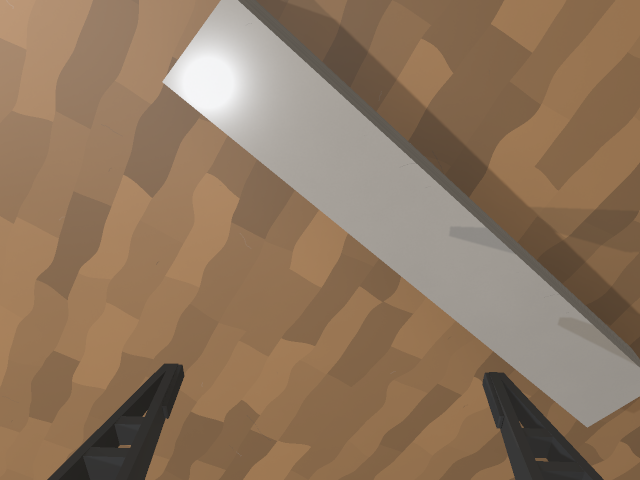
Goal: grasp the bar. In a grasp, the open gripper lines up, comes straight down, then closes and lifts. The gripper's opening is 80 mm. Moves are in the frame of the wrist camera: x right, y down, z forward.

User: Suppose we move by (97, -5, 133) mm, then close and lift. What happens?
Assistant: It swings in the fingers, since they grip too far from its center of mass.

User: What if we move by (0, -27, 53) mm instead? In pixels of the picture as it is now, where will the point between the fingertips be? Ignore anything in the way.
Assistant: (328, 264)

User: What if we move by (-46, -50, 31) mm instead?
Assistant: (188, 195)

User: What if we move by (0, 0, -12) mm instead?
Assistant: (333, 386)

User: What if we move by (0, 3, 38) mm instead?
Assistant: (329, 354)
